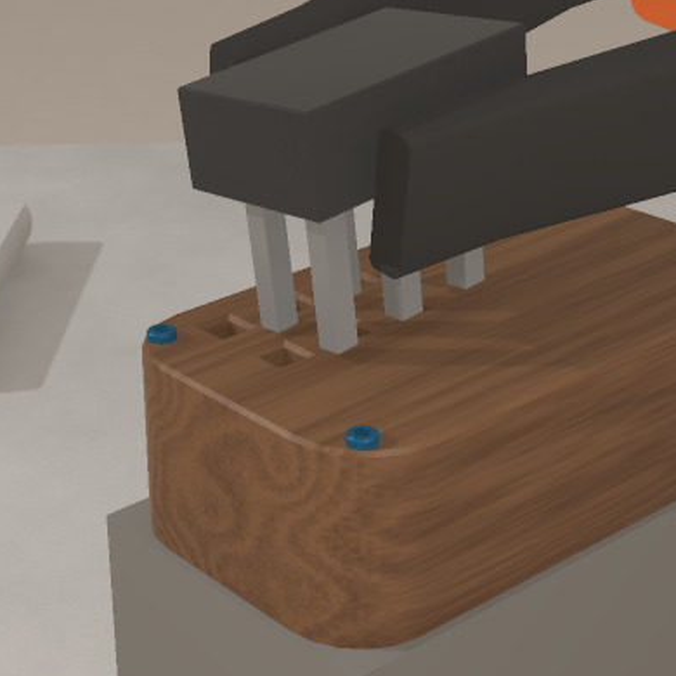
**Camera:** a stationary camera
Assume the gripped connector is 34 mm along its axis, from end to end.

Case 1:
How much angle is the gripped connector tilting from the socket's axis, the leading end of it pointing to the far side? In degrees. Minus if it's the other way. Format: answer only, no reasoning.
0
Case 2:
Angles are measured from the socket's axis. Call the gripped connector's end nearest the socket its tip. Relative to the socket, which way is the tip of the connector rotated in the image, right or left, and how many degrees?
Right, 7 degrees
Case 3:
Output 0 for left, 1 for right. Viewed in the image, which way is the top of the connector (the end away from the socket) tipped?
0
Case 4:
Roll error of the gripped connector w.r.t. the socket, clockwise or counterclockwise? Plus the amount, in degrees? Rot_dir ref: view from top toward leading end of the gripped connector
0°
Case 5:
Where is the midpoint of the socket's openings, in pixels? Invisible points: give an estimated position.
(318, 314)
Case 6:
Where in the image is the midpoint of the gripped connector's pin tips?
(373, 303)
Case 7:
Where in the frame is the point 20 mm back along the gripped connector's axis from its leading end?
(360, 163)
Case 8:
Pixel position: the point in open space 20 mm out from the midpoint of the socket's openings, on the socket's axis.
(321, 176)
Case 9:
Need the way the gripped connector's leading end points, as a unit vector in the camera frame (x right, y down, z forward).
[0.17, 0.83, 0.54]
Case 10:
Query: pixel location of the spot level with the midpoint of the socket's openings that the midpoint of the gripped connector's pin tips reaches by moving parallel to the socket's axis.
(372, 316)
